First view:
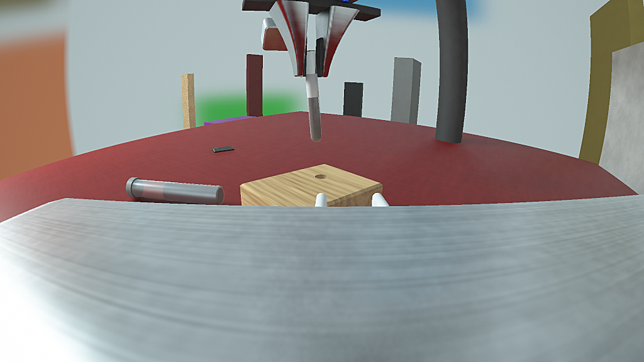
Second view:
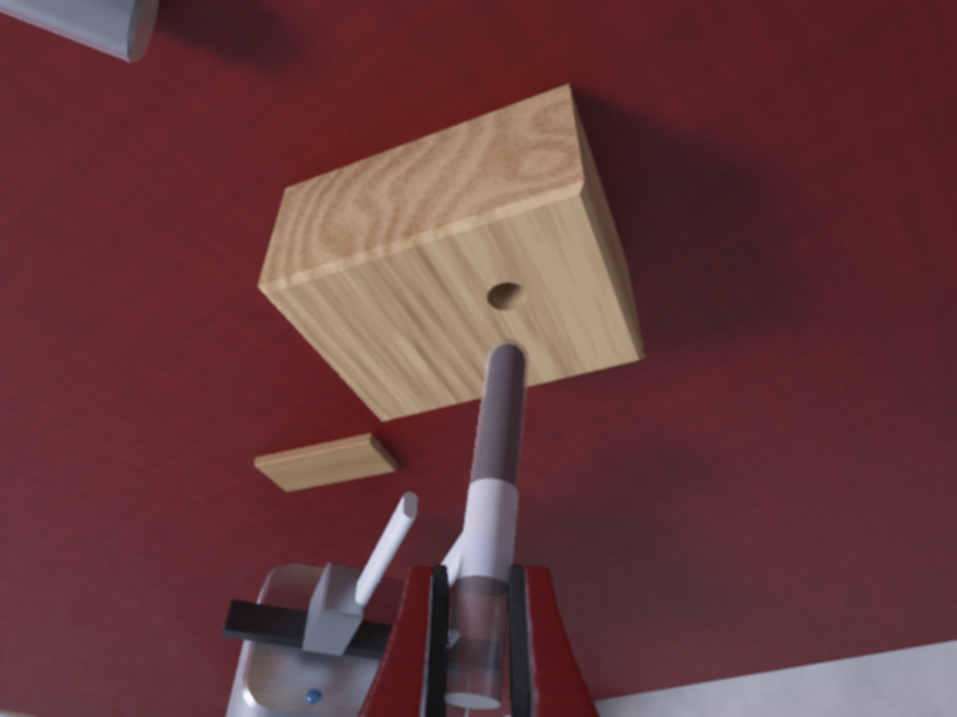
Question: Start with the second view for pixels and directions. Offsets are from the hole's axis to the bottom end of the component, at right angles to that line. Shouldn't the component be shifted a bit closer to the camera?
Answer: No
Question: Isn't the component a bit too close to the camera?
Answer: Yes
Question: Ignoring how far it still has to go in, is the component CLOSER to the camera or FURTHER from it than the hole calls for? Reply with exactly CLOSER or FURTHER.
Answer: CLOSER
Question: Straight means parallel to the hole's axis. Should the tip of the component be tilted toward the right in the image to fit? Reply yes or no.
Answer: no
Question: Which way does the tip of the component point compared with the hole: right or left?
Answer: Right
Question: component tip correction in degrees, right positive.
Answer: -6.4
